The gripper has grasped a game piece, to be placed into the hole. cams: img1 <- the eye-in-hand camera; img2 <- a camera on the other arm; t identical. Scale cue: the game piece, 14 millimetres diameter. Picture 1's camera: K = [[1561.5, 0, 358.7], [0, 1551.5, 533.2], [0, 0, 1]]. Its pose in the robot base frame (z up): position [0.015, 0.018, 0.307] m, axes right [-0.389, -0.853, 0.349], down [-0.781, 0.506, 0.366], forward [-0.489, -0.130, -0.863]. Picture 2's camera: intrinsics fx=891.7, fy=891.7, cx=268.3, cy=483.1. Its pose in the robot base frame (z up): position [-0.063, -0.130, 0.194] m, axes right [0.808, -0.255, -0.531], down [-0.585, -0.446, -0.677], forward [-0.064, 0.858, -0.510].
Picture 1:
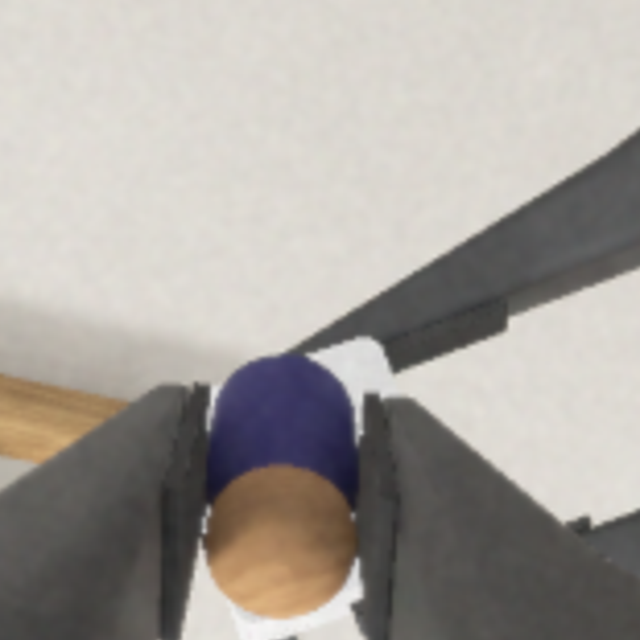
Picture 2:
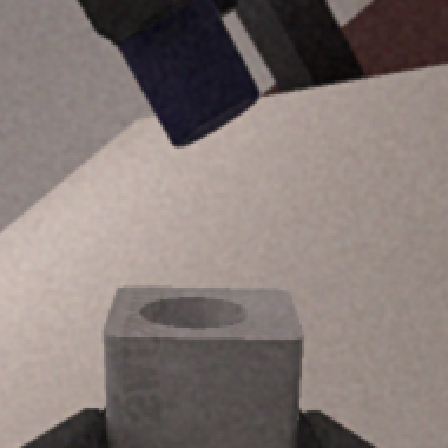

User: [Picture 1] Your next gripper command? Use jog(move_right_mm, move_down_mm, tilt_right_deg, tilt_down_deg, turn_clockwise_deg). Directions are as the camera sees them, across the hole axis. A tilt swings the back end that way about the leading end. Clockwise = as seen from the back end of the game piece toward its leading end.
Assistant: jog(4.4, 1.7, 1, -33, 0)
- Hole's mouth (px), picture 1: (319, 486)
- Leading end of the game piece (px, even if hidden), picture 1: (284, 420)
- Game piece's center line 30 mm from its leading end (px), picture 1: (280, 549)
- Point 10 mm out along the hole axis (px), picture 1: (322, 469)
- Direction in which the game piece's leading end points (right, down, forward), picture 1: [-0.03, -0.41, 0.91]
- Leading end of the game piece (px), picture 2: (218, 122)
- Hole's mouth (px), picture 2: (195, 312)
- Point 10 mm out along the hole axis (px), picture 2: (195, 242)
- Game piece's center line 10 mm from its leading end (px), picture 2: (180, 53)
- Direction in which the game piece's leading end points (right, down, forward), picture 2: [0.49, 0.84, 0.24]
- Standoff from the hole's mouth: 25.6 mm
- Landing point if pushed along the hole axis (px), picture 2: (216, 305)
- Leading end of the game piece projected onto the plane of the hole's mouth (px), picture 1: (281, 471)
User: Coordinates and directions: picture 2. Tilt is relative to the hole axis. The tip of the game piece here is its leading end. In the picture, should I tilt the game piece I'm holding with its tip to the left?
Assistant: Yes
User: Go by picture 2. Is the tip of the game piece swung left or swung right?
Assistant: It's swung right.
